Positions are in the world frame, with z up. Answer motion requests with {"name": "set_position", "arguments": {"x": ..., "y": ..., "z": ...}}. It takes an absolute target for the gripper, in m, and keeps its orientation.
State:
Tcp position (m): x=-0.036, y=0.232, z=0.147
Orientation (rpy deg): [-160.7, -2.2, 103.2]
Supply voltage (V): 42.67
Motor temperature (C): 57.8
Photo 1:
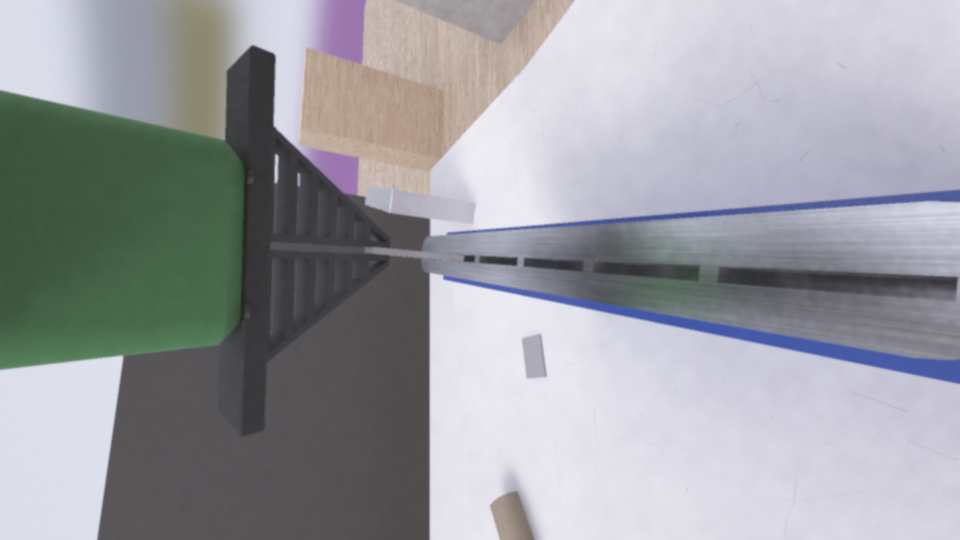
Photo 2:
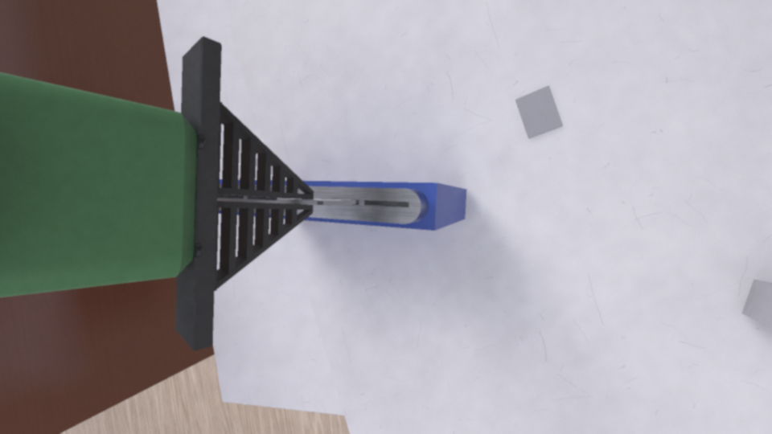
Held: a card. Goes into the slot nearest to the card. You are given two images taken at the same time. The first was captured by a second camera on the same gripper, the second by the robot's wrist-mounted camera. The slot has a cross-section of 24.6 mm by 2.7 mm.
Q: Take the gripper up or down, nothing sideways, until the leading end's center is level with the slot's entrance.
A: {"name": "set_position", "arguments": {"x": -0.036, "y": 0.232, "z": 0.144}}

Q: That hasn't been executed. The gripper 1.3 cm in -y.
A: {"name": "set_position", "arguments": {"x": -0.036, "y": 0.219, "z": 0.147}}
